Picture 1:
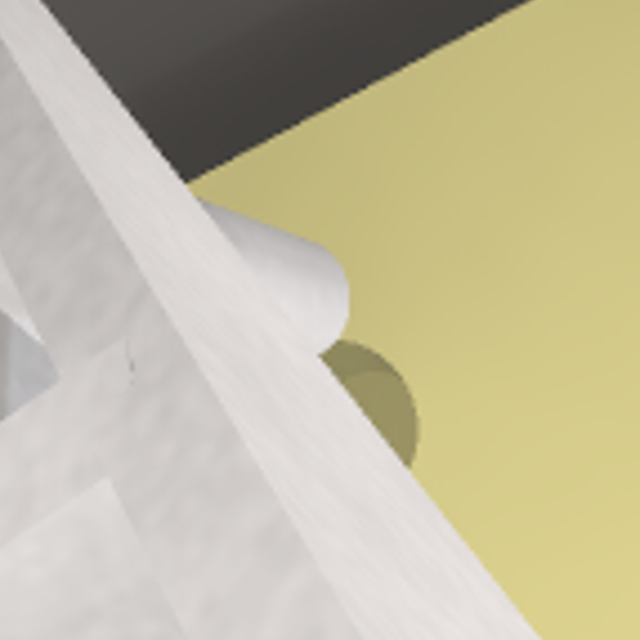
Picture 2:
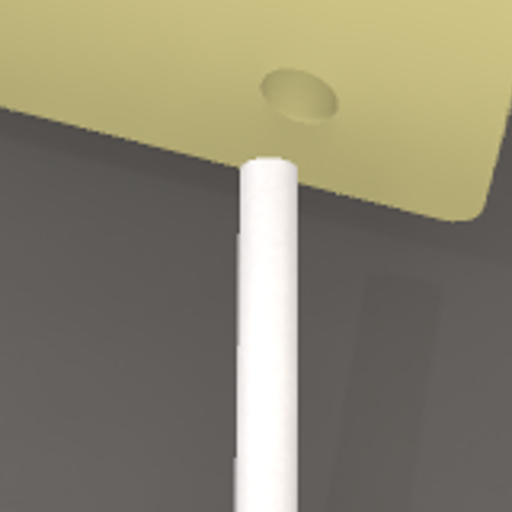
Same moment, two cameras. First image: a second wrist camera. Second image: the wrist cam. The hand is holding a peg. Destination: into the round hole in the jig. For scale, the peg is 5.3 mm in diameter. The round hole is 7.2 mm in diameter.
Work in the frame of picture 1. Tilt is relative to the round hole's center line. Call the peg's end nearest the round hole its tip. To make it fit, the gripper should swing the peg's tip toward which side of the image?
Left
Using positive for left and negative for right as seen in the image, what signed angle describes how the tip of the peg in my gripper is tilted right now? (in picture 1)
-18°
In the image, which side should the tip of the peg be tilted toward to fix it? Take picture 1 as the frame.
Left
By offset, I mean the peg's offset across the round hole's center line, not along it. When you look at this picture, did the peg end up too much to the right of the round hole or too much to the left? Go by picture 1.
left
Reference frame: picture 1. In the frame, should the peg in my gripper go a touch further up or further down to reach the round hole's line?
down
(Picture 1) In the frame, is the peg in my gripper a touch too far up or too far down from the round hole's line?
up
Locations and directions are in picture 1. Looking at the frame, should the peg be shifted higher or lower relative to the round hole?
Lower
